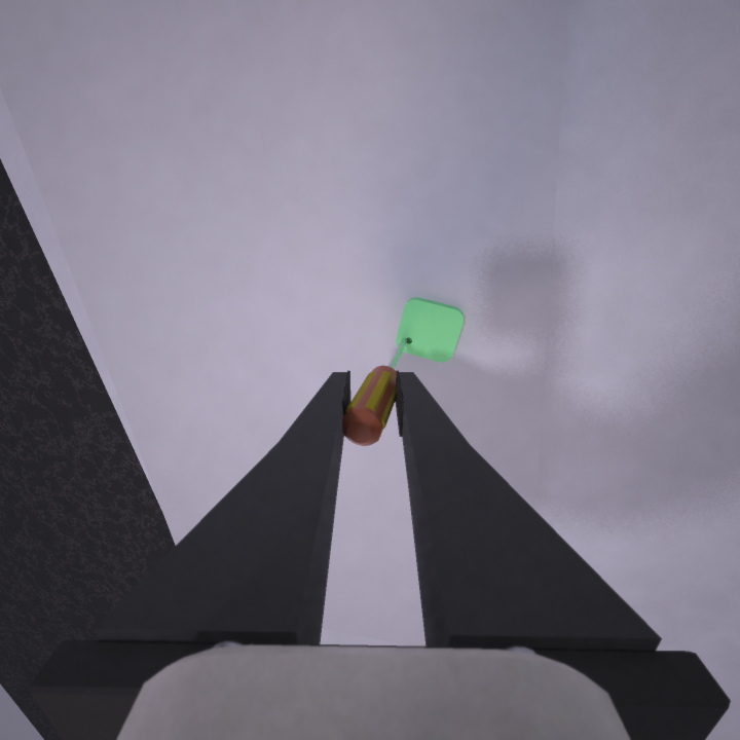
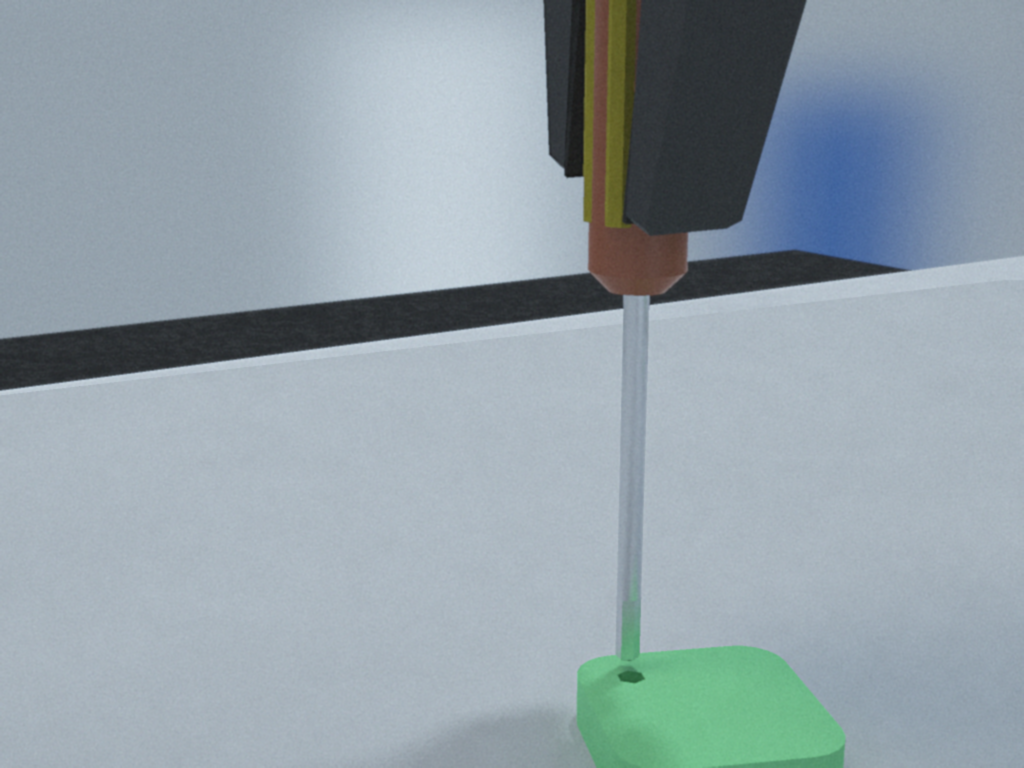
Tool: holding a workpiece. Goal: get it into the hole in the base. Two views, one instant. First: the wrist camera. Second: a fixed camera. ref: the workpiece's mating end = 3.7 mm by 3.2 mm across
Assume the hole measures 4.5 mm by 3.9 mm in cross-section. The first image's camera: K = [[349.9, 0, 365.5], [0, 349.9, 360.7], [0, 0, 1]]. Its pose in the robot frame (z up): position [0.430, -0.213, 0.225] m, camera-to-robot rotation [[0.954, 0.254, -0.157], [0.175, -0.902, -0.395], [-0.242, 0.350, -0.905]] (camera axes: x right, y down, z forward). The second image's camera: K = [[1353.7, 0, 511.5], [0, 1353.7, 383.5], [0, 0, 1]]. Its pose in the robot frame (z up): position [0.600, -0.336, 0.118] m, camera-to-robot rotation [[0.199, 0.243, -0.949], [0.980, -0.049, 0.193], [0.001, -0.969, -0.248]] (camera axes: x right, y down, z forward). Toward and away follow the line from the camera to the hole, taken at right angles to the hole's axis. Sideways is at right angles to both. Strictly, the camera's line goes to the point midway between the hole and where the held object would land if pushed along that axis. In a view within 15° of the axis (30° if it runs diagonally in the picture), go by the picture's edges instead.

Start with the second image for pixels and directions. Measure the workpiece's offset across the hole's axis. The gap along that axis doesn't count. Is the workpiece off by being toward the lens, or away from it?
Away from the lens, 2.6 mm.

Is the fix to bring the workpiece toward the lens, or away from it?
Toward the lens, 2.6 mm.

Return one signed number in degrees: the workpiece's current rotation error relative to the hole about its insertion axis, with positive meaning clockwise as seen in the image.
-12.6

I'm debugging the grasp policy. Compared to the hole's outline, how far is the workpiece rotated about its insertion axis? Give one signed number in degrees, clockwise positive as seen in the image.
-12.6°

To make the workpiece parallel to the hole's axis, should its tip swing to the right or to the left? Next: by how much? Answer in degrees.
right, 0.1°
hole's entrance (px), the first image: (408, 340)
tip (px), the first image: (404, 340)
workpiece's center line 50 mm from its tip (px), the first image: (388, 371)
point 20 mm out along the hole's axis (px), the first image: (404, 351)
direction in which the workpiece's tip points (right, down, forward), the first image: [0.24, -0.35, 0.91]
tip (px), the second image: (627, 656)
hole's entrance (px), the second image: (631, 677)
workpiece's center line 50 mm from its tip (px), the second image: (635, 339)
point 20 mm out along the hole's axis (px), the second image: (634, 554)
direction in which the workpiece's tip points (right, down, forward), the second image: [0.00, 0.97, 0.25]
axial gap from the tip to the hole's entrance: 2.1 mm
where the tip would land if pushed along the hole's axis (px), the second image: (627, 669)
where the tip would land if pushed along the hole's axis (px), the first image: (404, 339)

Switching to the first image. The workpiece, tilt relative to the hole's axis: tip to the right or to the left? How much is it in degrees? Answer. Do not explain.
0.0°
